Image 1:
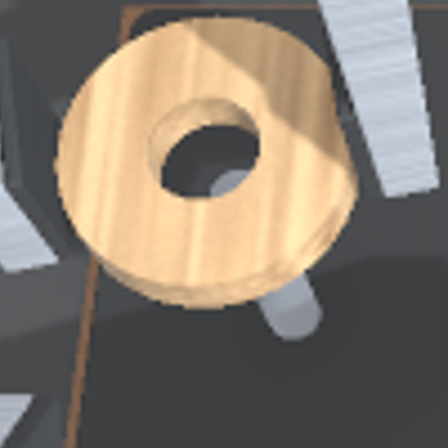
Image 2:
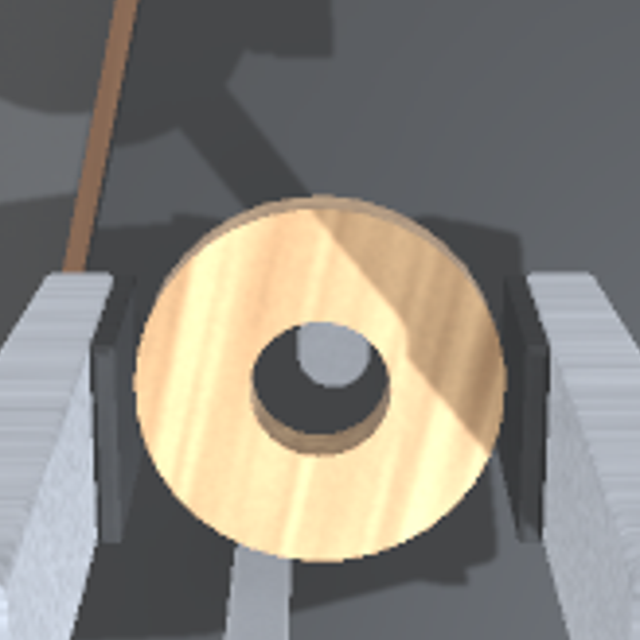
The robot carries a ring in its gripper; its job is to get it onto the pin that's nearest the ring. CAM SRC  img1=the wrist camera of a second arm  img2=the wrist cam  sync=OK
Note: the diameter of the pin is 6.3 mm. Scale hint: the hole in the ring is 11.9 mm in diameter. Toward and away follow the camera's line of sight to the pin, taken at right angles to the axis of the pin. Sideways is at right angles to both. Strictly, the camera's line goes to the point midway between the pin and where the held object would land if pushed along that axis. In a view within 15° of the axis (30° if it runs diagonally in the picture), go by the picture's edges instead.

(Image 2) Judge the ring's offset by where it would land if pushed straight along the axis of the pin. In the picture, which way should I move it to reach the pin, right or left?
right
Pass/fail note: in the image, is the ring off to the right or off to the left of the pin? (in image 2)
Off to the left
